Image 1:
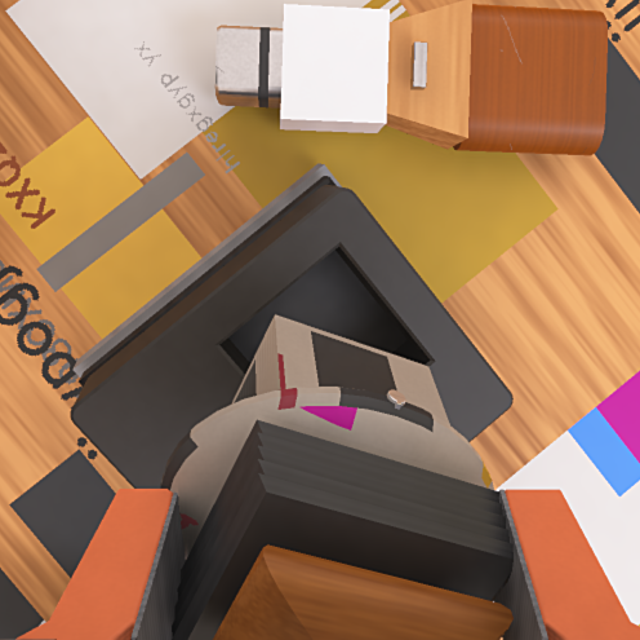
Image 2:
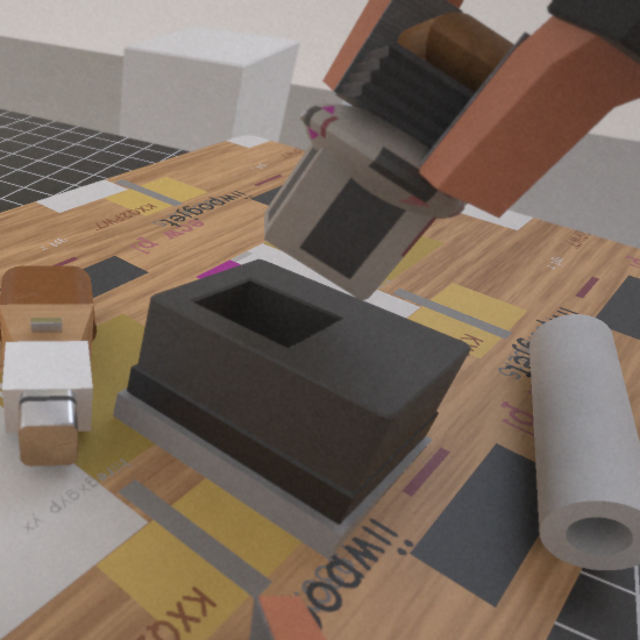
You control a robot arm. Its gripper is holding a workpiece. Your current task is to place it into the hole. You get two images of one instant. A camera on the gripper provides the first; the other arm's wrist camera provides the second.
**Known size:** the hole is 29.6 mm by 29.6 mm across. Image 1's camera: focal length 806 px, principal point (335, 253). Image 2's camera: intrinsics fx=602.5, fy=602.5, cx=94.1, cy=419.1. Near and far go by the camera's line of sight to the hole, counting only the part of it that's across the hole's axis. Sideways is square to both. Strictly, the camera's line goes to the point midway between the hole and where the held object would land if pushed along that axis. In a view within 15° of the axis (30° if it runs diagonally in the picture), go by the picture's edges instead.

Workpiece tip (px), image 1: (318, 402)
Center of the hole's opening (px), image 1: (327, 353)
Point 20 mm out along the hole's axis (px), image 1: (345, 380)
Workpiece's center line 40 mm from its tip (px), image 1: (345, 590)
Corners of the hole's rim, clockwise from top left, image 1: (219, 345), (339, 246), (431, 360), (316, 457)
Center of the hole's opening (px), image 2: (267, 309)
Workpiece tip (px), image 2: (309, 256)
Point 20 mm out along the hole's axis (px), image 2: (290, 237)
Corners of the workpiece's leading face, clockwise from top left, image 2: (264, 218), (347, 270), (361, 300), (264, 239)
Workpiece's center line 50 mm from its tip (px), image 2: (464, 49)
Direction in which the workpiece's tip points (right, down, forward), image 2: [-0.46, 0.72, 0.53]
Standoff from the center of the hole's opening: 17.0 mm
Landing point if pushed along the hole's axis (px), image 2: (288, 317)
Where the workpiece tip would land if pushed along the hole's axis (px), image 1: (305, 376)

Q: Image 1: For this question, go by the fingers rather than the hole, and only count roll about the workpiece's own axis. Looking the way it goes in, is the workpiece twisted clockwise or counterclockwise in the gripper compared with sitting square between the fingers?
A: It's twisted clockwise in the gripper.

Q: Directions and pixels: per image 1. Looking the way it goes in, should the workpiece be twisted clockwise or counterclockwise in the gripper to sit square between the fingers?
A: It should be twisted counterclockwise in the gripper.

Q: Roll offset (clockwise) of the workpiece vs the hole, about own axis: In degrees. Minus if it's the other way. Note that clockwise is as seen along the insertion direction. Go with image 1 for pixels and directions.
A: -29

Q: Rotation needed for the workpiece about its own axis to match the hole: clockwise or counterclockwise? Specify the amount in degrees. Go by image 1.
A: Clockwise, 29°

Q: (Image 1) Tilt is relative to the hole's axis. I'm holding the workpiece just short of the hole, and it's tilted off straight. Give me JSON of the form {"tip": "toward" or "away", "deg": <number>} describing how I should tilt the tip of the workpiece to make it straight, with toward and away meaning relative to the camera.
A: {"tip": "away", "deg": 17}

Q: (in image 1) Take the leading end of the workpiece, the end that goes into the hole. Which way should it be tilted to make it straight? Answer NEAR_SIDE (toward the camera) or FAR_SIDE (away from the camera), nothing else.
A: FAR_SIDE

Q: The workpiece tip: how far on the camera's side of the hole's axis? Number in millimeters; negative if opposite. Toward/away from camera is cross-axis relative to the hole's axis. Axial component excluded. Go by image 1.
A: -1.8

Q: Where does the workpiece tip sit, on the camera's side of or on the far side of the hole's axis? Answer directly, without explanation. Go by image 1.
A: Far side

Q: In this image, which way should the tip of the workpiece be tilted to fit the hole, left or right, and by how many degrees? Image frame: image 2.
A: Right, 19 degrees
